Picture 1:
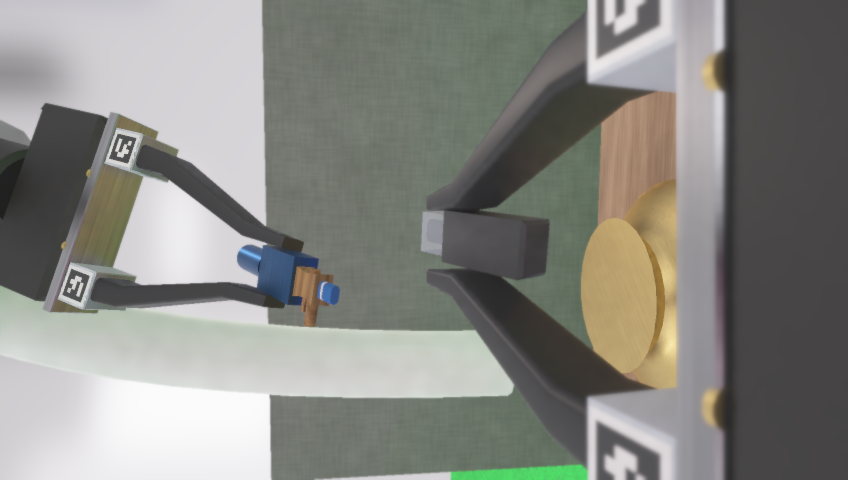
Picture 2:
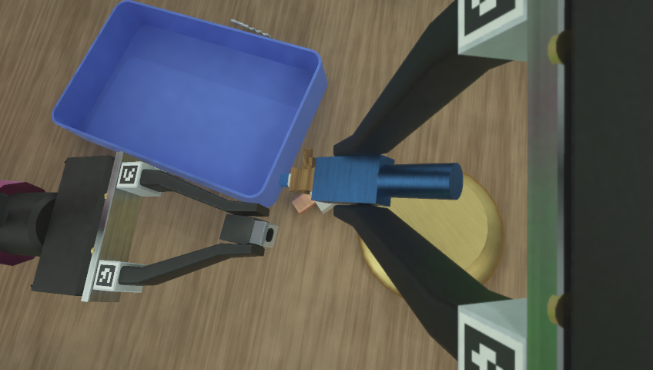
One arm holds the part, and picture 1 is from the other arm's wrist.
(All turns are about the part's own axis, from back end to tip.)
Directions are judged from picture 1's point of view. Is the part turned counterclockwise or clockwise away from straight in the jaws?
counterclockwise
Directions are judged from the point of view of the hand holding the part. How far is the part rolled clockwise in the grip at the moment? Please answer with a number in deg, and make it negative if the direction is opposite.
10
